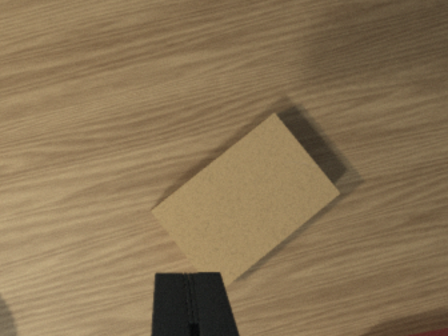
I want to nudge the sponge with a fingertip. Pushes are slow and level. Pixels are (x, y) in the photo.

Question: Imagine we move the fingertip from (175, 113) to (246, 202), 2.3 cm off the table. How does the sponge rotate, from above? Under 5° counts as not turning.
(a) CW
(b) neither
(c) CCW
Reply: b
